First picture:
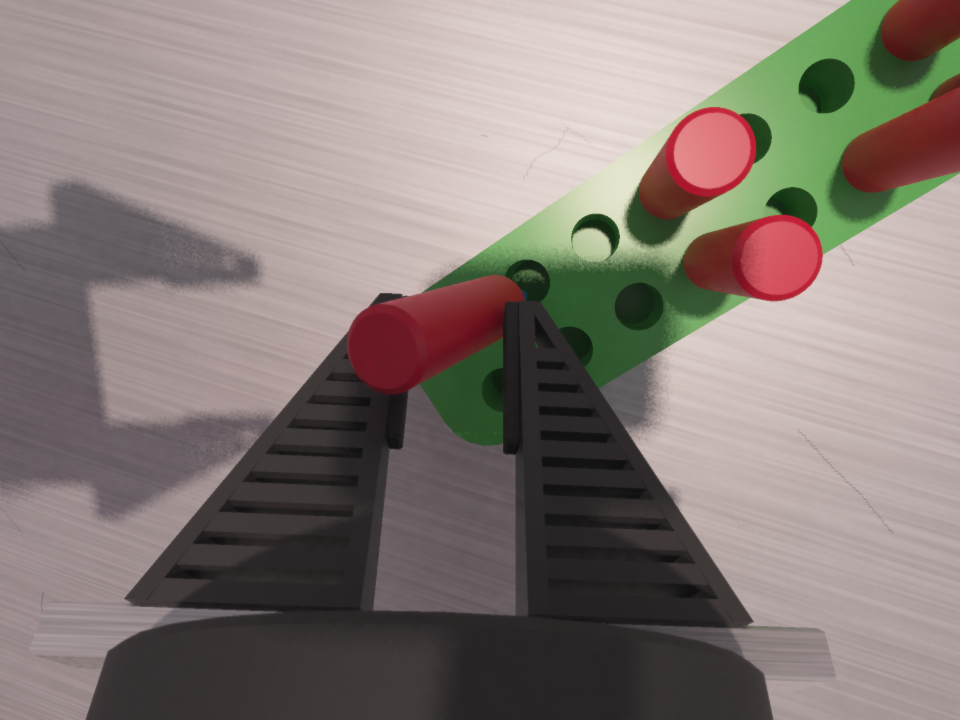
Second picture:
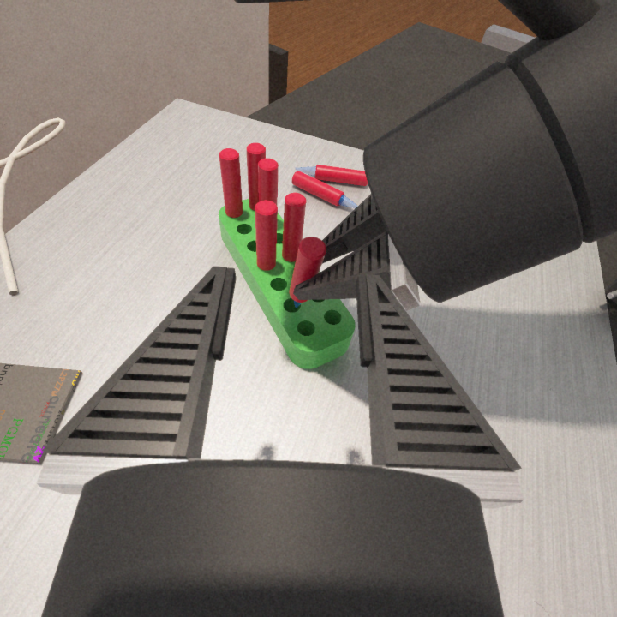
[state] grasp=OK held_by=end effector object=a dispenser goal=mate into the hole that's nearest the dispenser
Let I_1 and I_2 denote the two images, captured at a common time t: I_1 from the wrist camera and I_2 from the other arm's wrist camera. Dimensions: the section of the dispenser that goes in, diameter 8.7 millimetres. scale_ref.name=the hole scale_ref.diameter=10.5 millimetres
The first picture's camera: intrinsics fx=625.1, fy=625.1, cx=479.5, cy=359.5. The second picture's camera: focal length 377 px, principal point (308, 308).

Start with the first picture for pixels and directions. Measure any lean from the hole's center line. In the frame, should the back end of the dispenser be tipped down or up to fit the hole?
up

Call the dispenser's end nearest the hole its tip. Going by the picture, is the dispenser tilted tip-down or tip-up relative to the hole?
tip-up

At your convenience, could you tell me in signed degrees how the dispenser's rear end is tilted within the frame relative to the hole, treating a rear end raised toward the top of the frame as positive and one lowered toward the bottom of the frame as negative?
-4°

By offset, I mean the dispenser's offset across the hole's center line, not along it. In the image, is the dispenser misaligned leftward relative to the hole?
Yes

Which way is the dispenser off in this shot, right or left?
It's off to the left.

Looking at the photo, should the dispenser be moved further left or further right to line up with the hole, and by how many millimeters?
Further right, 1 mm

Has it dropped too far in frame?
Yes

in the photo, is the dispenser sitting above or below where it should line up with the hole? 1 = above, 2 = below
2

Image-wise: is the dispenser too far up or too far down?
Too far down

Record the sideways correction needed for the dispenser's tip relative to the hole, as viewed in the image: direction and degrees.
Left, 11°
